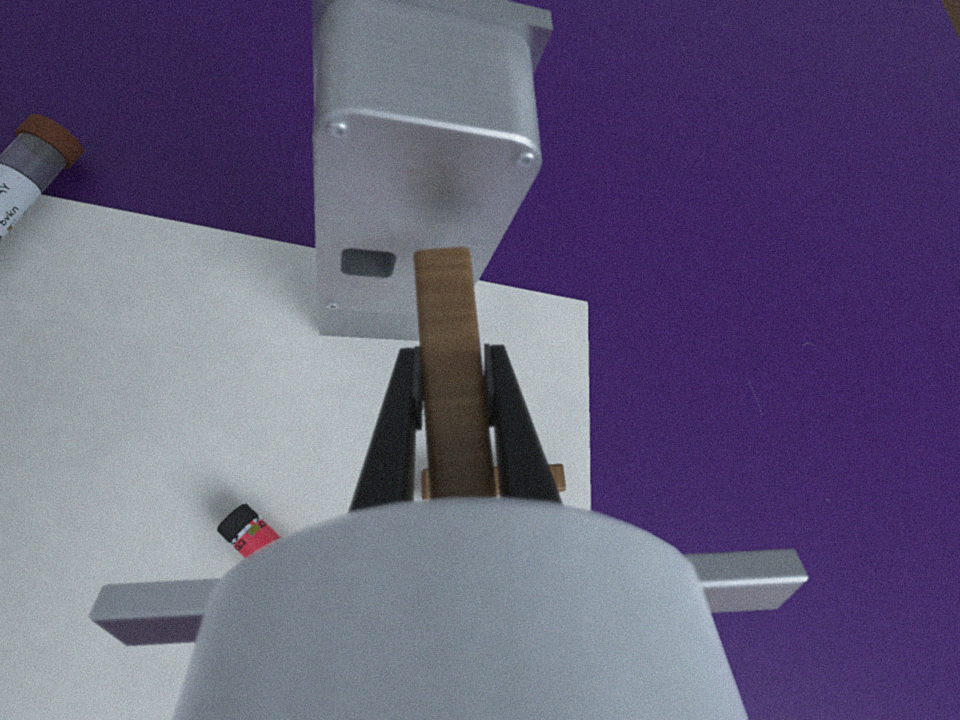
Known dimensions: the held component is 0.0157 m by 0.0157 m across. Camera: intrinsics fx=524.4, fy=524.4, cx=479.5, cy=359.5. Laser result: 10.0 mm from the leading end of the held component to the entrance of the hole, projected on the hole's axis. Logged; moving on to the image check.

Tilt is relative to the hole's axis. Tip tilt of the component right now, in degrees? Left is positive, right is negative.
+3°
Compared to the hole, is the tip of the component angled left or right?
Left.
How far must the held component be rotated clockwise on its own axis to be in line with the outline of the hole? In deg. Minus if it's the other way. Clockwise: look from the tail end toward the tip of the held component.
+14
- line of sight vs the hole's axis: 60°
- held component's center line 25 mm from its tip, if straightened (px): (444, 344)
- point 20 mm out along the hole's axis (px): (366, 321)
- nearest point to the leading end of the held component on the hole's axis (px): (367, 291)
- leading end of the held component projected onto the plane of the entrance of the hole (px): (441, 232)
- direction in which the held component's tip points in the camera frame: [-0.10, -0.94, 0.32]
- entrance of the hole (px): (368, 263)
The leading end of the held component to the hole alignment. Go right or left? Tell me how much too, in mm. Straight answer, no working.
left, 22.2 mm
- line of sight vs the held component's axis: 60°
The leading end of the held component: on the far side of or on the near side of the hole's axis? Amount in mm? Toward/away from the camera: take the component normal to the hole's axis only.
near side, 19.0 mm
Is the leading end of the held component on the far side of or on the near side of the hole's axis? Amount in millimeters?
near side, 19.0 mm
